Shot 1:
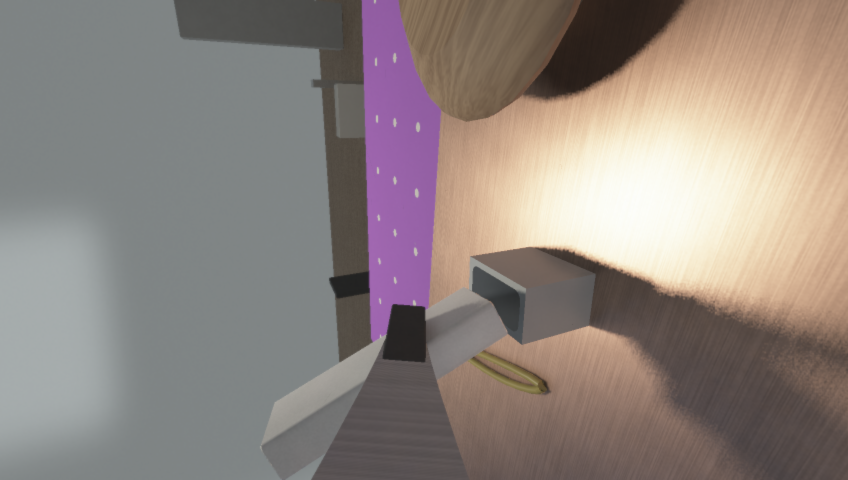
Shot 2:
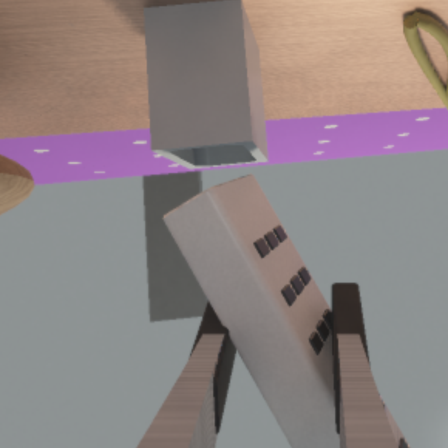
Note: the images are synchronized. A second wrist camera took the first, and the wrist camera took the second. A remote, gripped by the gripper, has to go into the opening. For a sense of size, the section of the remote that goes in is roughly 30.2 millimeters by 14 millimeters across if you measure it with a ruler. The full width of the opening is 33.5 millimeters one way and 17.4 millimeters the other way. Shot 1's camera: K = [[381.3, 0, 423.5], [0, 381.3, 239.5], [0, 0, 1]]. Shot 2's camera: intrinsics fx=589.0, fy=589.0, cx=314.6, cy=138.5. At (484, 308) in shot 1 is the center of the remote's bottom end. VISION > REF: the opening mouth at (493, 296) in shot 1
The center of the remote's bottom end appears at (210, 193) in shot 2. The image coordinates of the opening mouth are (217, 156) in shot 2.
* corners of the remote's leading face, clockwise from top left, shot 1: (464, 286), (492, 302), (508, 334), (478, 312)
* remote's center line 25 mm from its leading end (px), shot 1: (428, 343)
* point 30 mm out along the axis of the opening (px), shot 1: (427, 311)
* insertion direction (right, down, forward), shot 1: [0.91, -0.12, 0.39]
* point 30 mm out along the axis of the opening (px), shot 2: (225, 275)
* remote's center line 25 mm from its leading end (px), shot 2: (262, 284)
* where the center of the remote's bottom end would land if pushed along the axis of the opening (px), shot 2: (208, 152)
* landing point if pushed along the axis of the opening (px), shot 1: (505, 303)

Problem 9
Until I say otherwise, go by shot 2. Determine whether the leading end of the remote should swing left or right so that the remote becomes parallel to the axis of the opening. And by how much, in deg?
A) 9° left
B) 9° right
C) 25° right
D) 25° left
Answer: C

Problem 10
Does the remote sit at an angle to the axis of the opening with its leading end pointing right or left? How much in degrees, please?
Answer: 25° left

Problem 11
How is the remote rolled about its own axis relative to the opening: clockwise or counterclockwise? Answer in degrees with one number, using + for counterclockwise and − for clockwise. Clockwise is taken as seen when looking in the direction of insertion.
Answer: 15

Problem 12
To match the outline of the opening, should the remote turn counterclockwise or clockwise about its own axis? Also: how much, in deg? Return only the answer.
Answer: 15° clockwise

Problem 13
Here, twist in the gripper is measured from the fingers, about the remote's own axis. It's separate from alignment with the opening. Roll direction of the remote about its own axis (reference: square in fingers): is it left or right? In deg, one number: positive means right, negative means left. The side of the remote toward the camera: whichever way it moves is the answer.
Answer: -14

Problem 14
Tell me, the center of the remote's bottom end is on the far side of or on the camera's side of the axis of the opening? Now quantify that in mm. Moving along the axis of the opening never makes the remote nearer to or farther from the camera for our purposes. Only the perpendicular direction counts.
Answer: 8.1 mm to the camera's side

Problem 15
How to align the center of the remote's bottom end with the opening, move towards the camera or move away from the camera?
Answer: away

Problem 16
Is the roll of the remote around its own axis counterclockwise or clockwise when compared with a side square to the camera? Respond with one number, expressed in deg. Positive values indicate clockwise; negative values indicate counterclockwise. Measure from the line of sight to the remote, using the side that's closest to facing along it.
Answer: -23

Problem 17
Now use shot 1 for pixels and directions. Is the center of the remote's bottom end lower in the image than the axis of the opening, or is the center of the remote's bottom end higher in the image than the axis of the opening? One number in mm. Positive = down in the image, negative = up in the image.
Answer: 3.6

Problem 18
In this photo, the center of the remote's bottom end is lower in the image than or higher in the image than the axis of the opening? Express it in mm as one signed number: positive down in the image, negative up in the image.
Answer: 3.6

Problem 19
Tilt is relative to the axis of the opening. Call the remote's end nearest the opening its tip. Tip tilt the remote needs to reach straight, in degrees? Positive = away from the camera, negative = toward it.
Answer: +17°
